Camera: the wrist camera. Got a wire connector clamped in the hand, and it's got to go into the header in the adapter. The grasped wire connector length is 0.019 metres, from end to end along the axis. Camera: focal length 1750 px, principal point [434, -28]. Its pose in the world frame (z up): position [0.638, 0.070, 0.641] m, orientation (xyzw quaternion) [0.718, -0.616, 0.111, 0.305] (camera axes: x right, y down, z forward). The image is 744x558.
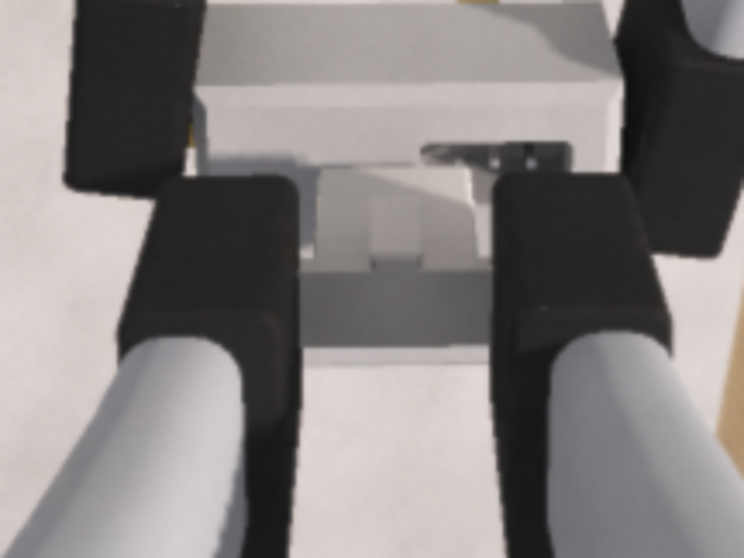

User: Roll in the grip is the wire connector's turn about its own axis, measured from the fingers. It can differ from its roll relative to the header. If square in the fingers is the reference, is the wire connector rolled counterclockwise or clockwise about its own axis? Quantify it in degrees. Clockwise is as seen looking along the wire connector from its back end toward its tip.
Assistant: 0°
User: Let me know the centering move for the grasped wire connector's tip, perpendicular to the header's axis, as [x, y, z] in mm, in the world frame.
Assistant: [2.0, -6.9, 4.3]
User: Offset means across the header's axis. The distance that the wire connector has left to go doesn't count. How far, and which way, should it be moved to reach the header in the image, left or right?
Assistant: 8.4 mm right
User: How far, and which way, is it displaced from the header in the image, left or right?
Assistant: 8.4 mm left
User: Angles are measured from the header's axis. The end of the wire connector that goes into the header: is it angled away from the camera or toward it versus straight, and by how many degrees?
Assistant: Away from the camera, 8°
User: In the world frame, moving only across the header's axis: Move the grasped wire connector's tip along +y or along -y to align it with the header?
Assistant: -y
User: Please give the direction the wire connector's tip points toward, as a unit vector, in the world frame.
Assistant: [0.07, -0.51, -0.86]
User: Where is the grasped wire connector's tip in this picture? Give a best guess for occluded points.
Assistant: [395, 197]
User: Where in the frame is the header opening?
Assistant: [496, 173]
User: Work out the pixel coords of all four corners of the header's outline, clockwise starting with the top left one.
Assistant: [420, 143], [573, 141], [571, 203], [420, 205]
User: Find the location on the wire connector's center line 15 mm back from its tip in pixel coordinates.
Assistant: [395, 285]
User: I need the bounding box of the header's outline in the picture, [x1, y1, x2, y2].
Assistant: [420, 141, 573, 205]
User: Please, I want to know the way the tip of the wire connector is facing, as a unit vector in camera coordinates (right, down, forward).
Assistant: [-0.02, -0.30, 0.95]
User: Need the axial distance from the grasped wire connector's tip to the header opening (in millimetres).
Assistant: 3.1 mm
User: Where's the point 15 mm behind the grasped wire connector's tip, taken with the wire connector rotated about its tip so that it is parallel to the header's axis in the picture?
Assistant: [397, 310]
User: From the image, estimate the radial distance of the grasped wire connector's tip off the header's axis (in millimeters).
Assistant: 8.4 mm
